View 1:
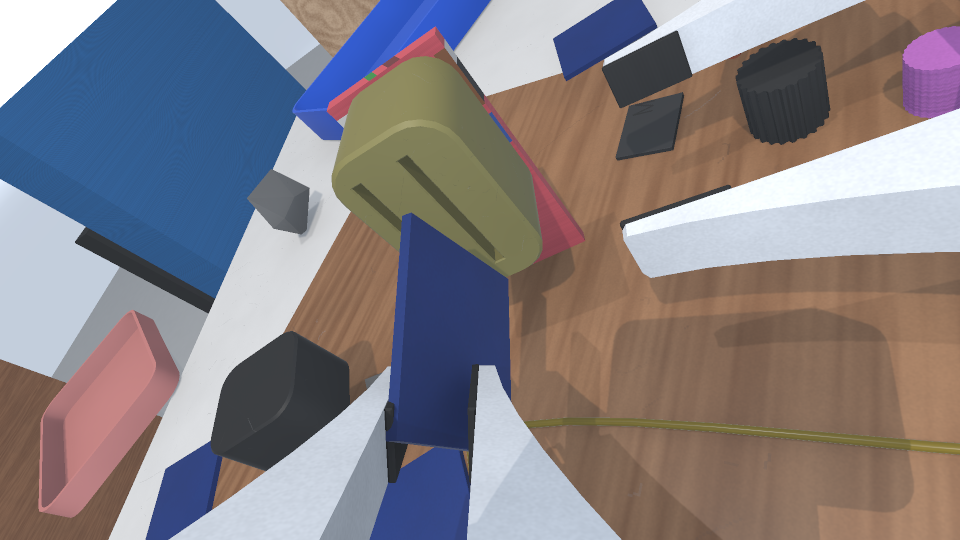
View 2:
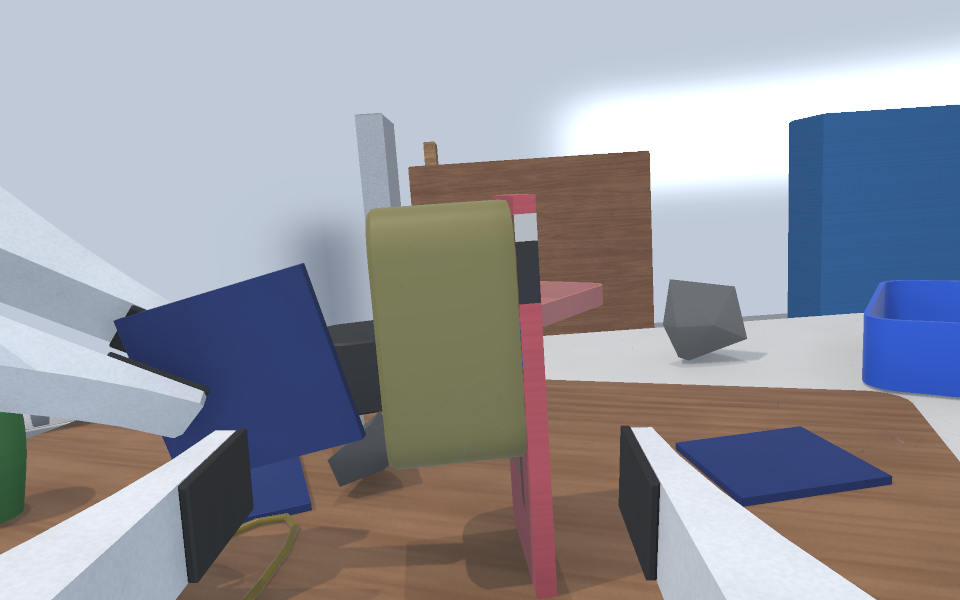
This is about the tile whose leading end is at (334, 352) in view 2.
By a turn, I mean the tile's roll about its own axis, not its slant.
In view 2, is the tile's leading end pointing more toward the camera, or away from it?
Toward
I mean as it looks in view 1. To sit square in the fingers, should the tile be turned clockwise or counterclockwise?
Clockwise
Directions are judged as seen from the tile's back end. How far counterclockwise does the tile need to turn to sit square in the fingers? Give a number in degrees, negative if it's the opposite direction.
-30.6
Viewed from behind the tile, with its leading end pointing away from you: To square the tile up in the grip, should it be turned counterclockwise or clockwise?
Clockwise
